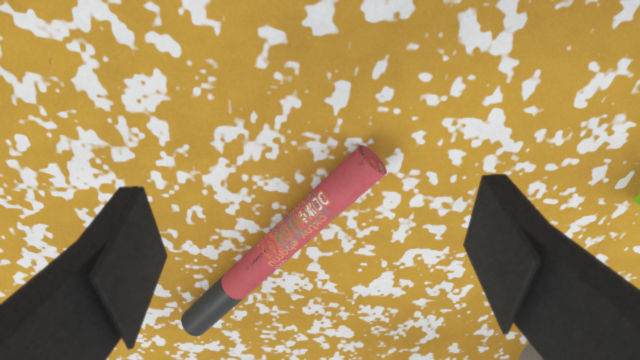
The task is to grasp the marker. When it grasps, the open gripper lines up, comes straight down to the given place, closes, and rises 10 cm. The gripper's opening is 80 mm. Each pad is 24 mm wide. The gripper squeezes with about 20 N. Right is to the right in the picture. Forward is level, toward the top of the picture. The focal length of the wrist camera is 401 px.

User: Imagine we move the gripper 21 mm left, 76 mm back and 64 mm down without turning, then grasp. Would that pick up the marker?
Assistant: Yes.
